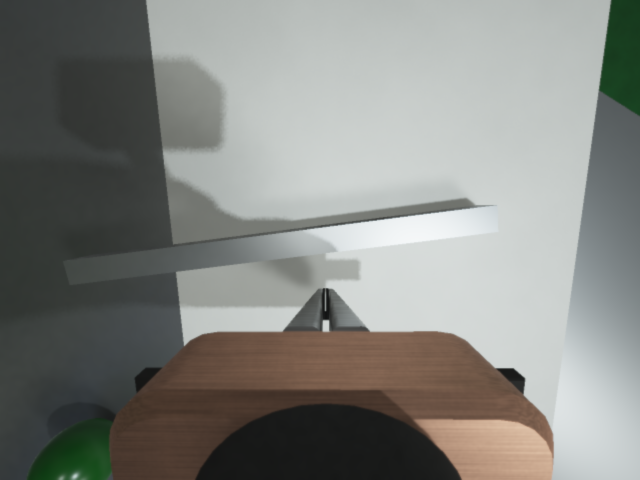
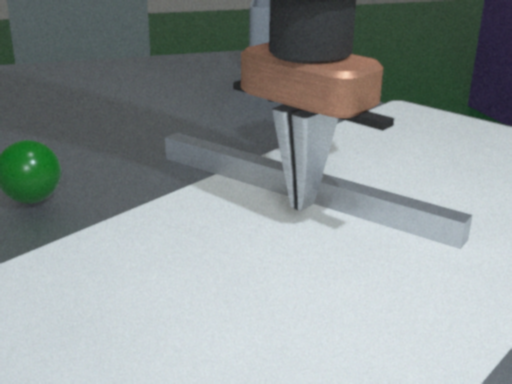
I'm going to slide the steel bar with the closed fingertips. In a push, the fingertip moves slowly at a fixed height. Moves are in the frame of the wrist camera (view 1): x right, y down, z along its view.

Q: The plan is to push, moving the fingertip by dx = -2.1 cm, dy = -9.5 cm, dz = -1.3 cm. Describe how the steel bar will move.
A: It slides, and turns counterclockwise by about 30° (seen from above).

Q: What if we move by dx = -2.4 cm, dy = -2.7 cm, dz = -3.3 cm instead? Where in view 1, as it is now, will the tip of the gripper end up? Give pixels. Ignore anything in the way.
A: [282, 263]

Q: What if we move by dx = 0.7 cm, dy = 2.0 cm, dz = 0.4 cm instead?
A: [336, 327]
